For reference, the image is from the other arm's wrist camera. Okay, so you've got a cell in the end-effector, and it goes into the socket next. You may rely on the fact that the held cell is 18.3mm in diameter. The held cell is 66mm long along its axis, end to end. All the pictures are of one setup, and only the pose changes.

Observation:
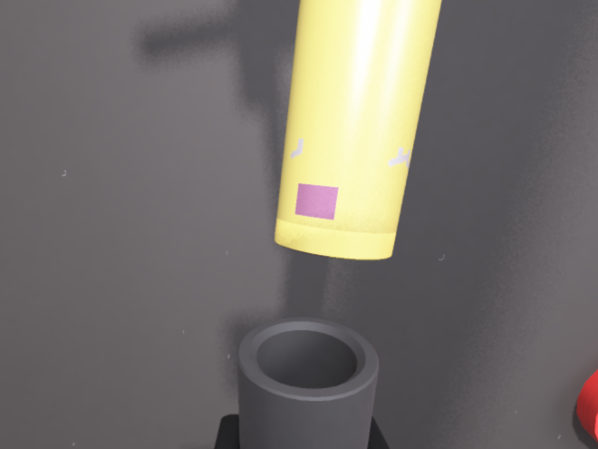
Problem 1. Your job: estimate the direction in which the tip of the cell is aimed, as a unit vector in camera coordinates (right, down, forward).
[-0.10, 0.96, 0.25]

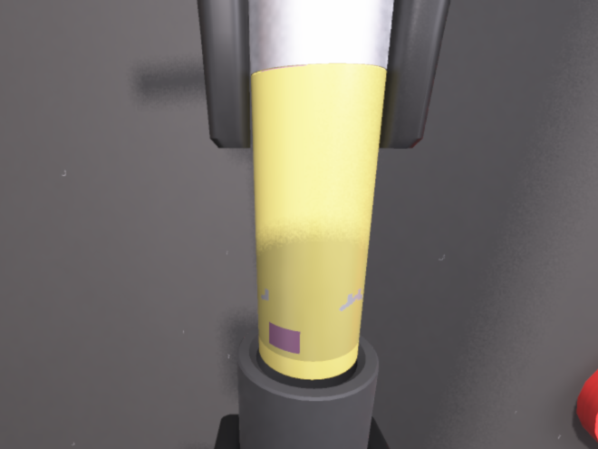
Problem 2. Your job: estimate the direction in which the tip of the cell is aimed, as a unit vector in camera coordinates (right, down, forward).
[0.02, 0.92, 0.39]

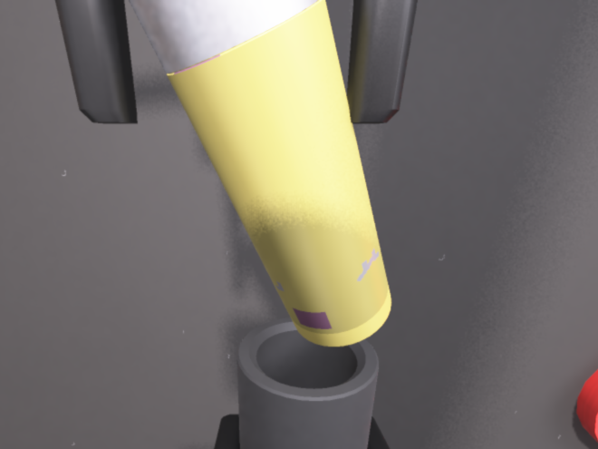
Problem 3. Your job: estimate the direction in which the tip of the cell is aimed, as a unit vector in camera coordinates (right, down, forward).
[0.37, 0.71, 0.60]

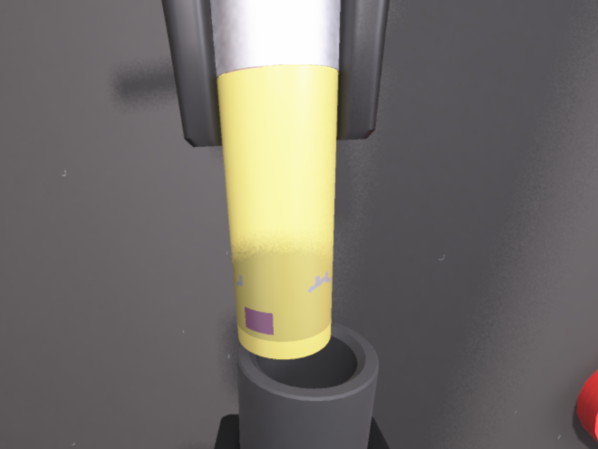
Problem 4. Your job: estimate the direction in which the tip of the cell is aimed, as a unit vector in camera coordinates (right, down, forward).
[0.04, 0.93, 0.36]

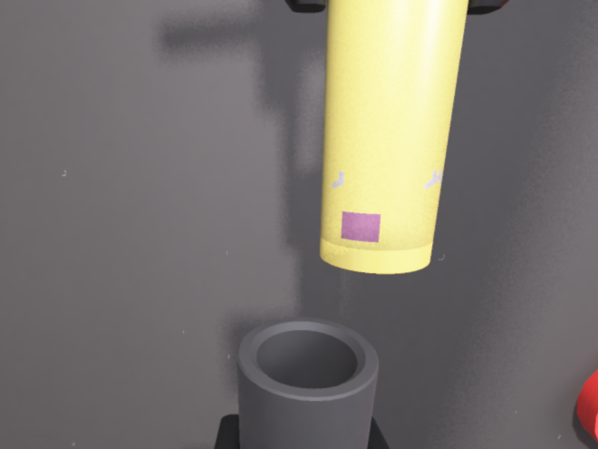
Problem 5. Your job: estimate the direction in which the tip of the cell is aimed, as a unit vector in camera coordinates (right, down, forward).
[0.03, 0.94, 0.35]

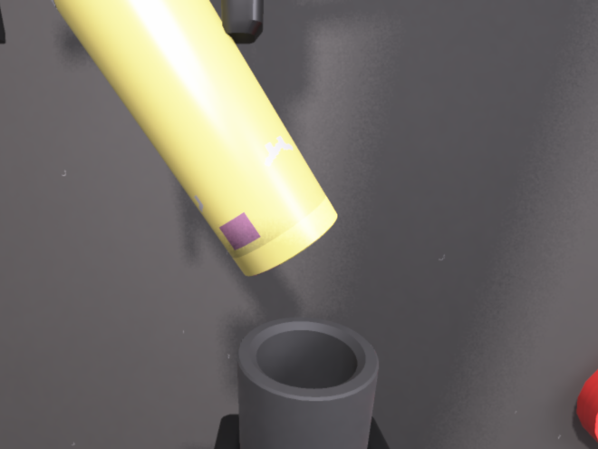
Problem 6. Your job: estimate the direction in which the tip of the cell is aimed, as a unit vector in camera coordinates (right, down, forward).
[0.55, 0.80, 0.23]

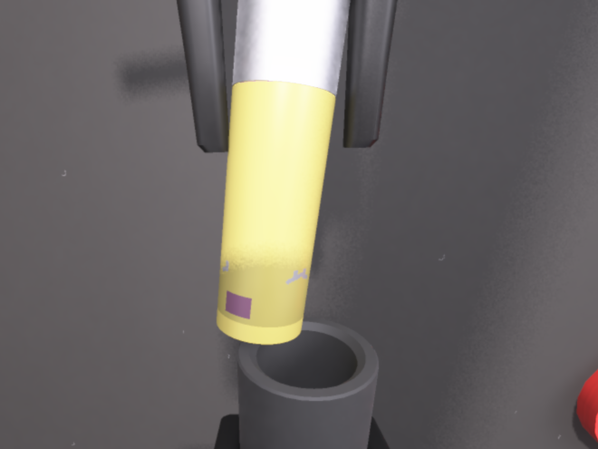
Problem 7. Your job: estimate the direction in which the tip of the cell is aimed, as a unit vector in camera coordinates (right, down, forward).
[-0.10, 0.95, 0.29]

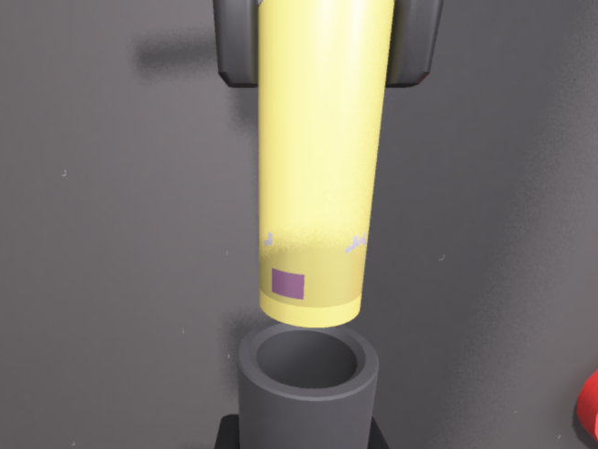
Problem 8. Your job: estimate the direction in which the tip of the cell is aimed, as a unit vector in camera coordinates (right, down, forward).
[0.00, 0.93, 0.36]
